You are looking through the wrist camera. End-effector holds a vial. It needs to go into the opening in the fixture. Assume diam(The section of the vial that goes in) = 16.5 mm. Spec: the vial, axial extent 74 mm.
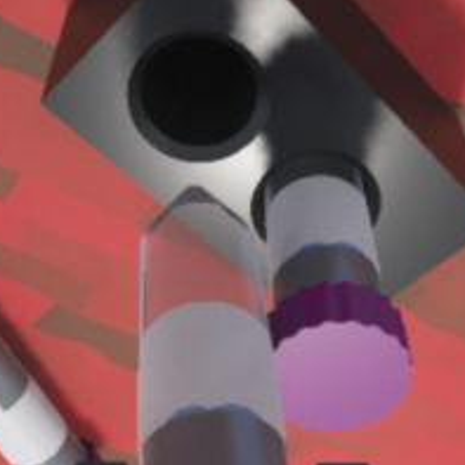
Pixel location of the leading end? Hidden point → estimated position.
(194, 196)

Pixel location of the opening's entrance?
(198, 99)

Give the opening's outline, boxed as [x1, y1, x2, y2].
[139, 42, 257, 152]

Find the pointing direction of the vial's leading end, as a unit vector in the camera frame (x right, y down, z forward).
[-0.07, -0.69, 0.72]

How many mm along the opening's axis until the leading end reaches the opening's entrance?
9.1 mm

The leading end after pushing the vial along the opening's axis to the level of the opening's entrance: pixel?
(195, 165)

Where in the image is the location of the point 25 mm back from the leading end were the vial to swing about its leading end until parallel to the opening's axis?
(190, 299)

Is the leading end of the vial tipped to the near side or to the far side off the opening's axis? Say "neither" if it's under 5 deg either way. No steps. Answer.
neither

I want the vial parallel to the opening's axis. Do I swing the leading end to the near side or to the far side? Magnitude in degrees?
near side, 1 deg

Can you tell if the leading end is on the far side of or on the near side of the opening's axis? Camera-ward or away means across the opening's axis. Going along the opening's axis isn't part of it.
far side

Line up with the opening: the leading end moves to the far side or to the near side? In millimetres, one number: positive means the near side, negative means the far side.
11.2

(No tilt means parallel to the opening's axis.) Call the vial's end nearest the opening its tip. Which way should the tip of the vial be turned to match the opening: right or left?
Right

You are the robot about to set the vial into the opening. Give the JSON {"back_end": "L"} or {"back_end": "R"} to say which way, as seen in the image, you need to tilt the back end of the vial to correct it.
{"back_end": "L"}
